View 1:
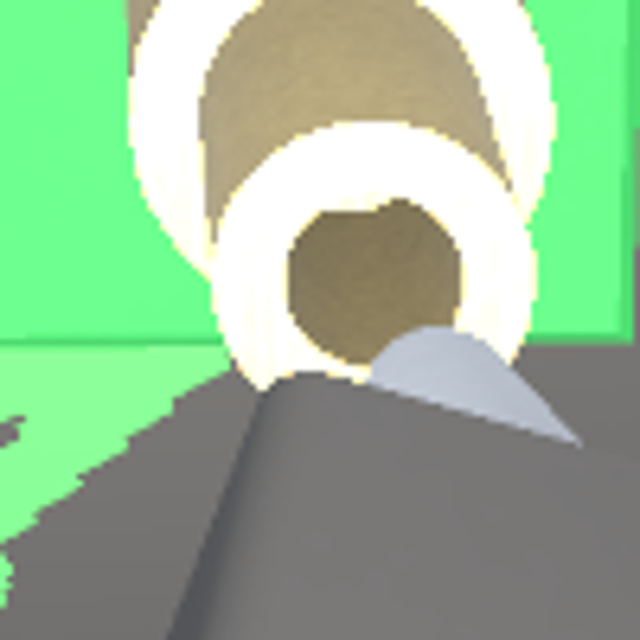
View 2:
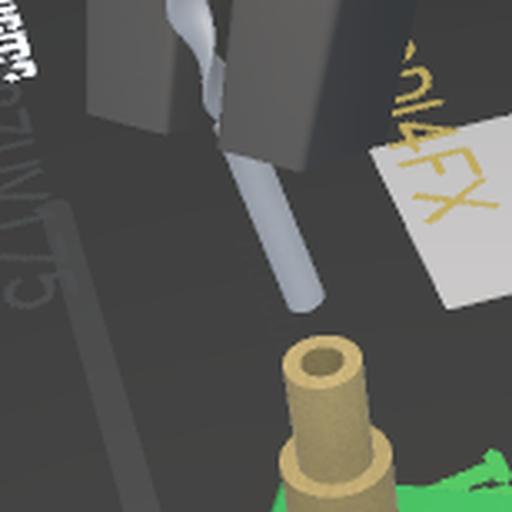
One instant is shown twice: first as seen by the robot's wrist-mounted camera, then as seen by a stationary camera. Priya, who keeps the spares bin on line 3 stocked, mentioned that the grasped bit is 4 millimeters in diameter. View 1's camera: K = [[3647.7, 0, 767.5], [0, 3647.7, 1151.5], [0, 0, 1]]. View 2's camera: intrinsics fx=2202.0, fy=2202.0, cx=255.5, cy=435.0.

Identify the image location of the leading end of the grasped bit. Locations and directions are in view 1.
(430, 399)
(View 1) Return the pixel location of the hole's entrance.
(374, 281)
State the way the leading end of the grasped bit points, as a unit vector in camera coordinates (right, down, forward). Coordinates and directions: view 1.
[-0.35, -0.49, 0.80]
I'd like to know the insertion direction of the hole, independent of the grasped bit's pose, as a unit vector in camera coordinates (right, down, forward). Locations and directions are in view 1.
[-0.15, -0.53, 0.83]
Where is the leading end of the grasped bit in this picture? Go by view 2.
(307, 302)
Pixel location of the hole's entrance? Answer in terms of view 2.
(322, 361)
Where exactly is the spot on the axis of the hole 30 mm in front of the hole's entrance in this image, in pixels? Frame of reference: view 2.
(291, 132)
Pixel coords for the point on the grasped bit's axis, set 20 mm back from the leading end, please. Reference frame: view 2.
(245, 151)
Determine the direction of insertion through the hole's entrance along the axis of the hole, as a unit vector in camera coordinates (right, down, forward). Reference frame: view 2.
[0.12, 0.72, 0.68]
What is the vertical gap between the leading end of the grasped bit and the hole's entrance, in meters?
0.0079
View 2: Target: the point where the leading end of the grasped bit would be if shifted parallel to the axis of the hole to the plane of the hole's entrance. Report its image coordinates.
(315, 359)
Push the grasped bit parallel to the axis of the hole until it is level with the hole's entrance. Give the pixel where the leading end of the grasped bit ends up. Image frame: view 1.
(407, 292)
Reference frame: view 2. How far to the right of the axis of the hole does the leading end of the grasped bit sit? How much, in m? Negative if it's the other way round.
-0.0007
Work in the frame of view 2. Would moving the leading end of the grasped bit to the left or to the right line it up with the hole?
right
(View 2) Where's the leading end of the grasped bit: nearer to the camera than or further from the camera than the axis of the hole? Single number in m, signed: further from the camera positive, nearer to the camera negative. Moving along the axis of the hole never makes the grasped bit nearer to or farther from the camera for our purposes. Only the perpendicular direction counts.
+0.0006
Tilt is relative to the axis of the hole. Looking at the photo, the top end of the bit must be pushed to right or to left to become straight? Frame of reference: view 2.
right
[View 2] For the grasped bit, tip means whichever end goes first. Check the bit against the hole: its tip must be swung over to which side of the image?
Left
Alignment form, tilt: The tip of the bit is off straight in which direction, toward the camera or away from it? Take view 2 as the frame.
The tip is off straight by 3° toward the camera.
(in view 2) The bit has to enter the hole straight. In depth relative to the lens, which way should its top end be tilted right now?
Toward the lens
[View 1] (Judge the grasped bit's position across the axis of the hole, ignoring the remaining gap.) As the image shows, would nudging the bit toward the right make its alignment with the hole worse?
Yes
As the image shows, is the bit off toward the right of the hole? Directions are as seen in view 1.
Yes
